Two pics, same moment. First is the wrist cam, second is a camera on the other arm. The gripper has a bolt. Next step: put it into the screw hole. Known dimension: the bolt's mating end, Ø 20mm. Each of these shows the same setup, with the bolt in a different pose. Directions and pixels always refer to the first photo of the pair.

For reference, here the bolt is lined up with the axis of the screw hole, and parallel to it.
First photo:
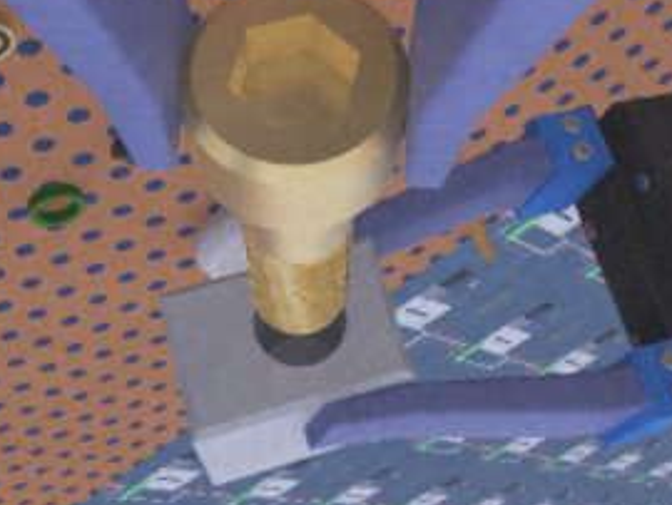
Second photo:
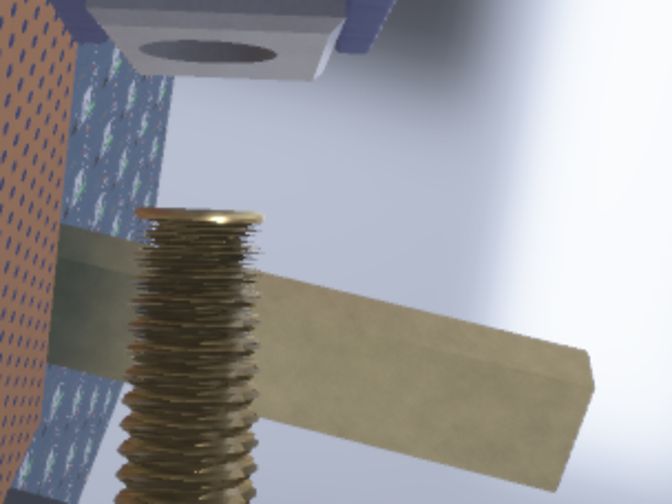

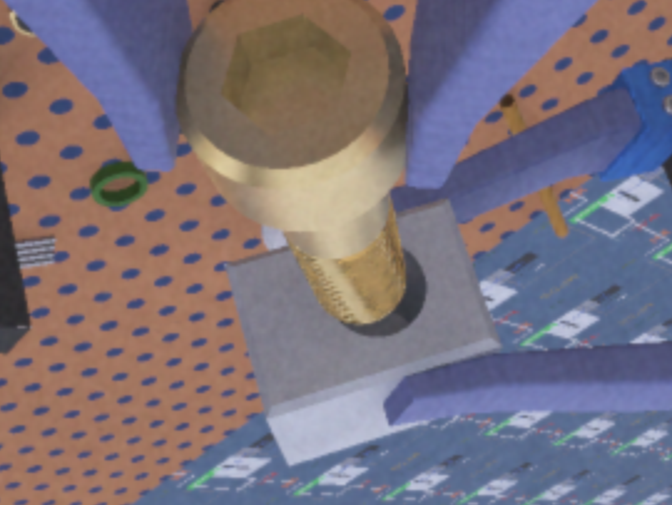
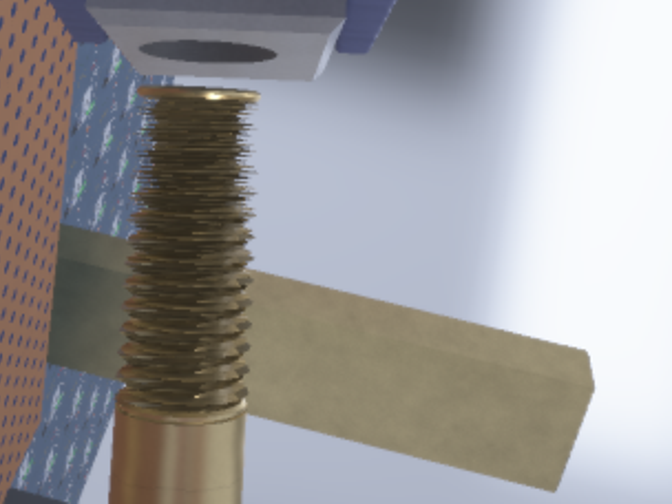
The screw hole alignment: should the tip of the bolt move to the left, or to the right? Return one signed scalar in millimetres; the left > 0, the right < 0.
-3.3

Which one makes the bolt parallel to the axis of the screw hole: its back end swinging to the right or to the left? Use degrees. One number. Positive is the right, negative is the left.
+5

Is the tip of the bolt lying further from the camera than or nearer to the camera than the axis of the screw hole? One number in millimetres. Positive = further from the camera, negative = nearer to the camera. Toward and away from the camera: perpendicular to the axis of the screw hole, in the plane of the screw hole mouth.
+0.4

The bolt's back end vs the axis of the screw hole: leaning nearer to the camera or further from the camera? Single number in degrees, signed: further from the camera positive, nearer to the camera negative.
-1
